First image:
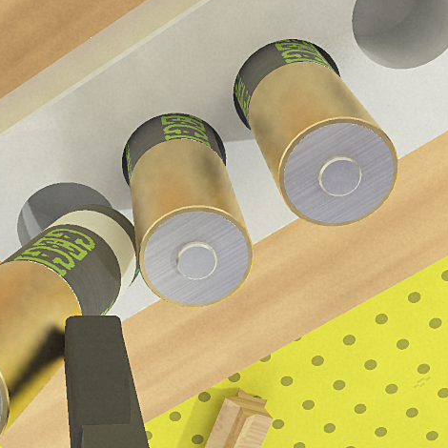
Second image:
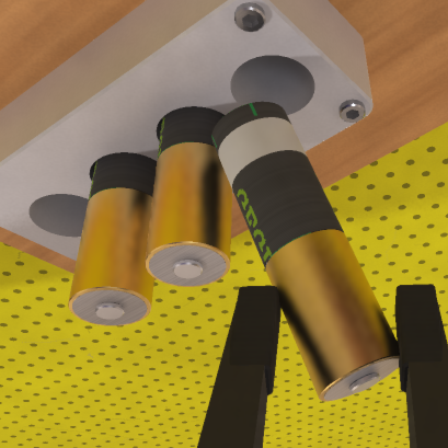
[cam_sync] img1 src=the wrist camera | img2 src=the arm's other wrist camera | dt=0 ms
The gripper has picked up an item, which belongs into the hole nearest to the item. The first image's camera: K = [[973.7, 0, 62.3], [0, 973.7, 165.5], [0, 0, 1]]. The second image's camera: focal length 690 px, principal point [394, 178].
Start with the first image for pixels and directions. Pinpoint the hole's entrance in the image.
[67, 228]
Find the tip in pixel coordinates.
[97, 249]
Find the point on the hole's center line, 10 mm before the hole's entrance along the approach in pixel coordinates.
[66, 251]
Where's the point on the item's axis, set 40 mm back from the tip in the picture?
[17, 325]
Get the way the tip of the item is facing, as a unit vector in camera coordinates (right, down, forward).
[0.34, -0.21, 0.92]
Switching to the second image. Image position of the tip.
[249, 126]
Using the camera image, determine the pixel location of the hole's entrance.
[273, 87]
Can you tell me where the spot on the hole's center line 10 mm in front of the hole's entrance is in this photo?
[273, 116]
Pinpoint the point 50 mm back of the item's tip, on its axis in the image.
[332, 312]
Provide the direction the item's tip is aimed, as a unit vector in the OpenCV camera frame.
[-0.43, -0.79, 0.44]
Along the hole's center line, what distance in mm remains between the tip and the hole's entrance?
11.6 mm
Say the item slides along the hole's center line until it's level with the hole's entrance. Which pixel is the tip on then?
[249, 92]
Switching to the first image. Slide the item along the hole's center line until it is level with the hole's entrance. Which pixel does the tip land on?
[96, 223]
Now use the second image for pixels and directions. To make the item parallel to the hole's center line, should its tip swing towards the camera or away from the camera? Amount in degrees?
Away, 7°
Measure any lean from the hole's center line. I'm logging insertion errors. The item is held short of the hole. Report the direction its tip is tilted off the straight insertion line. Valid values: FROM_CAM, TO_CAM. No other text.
TO_CAM
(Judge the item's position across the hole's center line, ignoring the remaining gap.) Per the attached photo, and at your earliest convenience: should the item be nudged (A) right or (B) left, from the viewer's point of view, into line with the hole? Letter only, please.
A
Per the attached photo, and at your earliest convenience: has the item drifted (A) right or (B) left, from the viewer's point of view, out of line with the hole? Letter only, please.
B
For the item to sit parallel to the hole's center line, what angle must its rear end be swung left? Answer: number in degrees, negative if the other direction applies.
20
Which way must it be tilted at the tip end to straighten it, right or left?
right
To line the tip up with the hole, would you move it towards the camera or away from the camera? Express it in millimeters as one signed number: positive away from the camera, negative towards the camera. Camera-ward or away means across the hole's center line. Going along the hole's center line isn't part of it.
-1.9
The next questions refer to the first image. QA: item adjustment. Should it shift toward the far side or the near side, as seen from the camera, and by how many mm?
Far side, 1.2 mm
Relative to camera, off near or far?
Near
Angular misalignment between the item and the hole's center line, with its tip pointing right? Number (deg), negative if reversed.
19
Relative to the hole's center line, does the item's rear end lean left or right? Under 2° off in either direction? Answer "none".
Left
